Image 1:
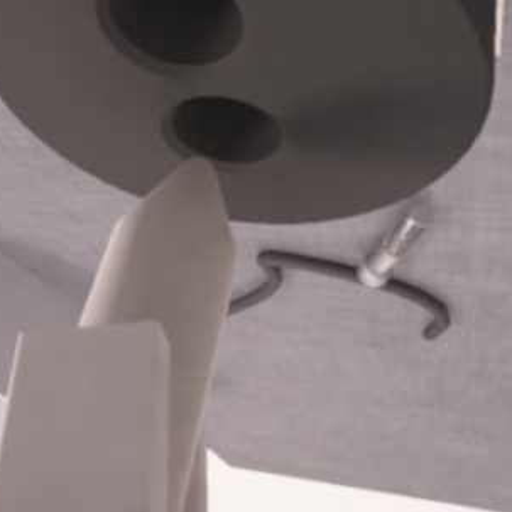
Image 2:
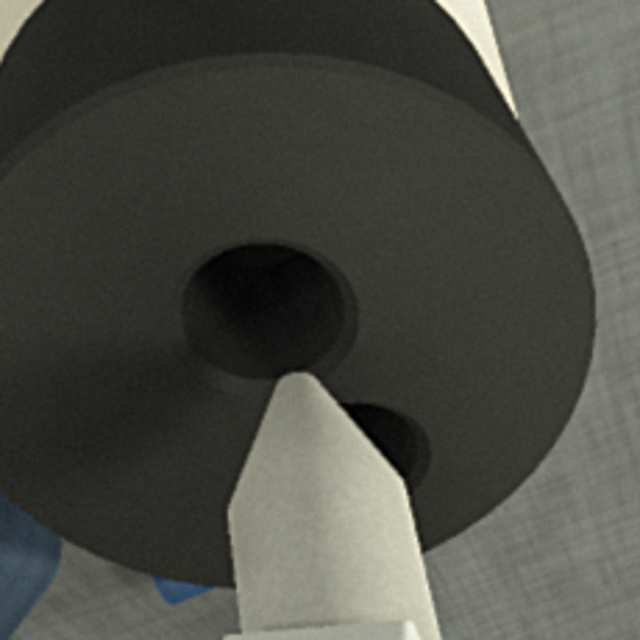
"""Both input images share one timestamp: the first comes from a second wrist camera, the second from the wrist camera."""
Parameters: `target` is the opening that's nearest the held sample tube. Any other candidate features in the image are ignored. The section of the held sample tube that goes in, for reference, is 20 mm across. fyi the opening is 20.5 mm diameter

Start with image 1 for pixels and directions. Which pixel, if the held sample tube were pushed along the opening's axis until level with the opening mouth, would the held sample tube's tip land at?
(210, 124)
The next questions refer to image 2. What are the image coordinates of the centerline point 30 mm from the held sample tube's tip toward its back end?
(335, 601)
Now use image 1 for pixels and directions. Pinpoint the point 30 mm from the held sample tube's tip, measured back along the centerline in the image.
(156, 313)
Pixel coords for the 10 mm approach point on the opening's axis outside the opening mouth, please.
(213, 185)
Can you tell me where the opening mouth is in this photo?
(224, 138)
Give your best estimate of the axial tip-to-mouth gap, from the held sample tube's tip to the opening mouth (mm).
9 mm
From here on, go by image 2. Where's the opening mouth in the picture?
(265, 322)
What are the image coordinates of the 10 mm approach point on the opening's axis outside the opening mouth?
(271, 371)
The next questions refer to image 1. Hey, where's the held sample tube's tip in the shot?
(199, 167)
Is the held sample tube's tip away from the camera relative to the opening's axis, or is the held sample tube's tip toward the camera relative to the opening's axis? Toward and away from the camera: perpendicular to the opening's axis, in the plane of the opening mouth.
Toward
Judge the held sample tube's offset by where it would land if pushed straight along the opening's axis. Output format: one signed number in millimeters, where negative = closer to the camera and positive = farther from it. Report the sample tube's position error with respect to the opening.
-3
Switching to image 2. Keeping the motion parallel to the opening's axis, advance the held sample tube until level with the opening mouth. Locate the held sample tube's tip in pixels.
(290, 342)
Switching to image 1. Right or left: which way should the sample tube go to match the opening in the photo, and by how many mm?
Right, 3 mm
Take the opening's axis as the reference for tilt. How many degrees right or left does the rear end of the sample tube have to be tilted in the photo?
2° right.
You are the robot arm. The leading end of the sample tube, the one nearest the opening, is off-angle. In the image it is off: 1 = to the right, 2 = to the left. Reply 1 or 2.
1
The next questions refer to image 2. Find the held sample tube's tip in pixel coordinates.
(297, 386)
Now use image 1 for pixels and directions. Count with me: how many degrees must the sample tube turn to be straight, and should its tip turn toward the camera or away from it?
11 degrees, toward the camera.
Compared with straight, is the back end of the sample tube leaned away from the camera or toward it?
Toward the camera
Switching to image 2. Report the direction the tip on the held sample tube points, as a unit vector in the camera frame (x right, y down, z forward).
[-0.22, -0.83, 0.52]
